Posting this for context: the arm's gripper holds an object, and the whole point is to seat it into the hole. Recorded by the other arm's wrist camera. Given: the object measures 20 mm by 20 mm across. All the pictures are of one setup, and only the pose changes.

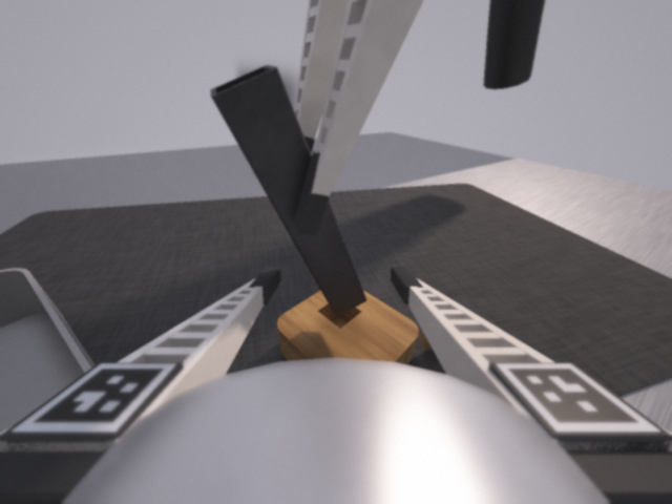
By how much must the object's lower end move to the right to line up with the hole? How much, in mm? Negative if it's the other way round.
-2.7
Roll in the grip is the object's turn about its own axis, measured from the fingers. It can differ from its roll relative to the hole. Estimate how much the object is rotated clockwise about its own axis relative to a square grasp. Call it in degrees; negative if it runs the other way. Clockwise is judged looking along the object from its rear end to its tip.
0.0

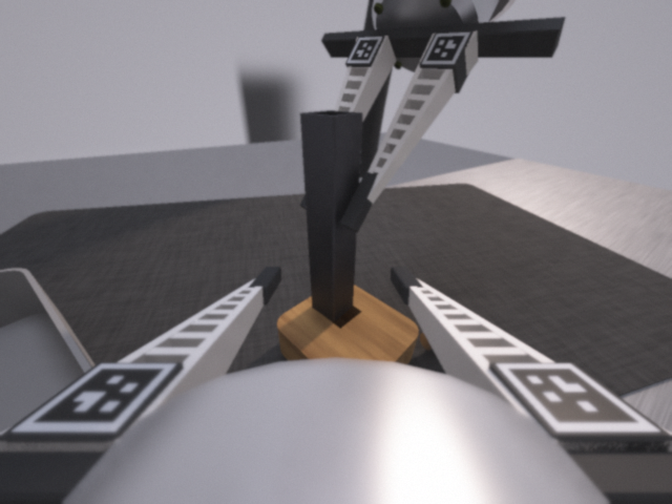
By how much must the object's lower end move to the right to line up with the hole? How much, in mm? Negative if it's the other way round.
4.8
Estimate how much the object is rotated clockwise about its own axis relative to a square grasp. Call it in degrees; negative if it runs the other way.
0.0

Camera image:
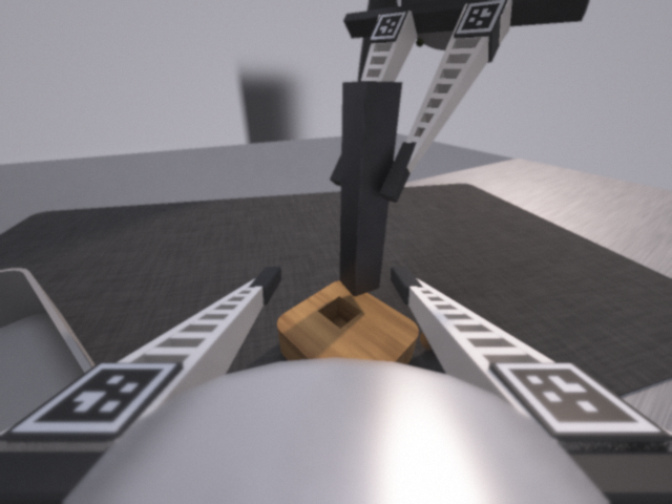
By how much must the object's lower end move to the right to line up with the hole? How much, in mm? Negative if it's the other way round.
-11.2
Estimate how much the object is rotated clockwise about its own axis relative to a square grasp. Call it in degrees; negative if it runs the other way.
22.8
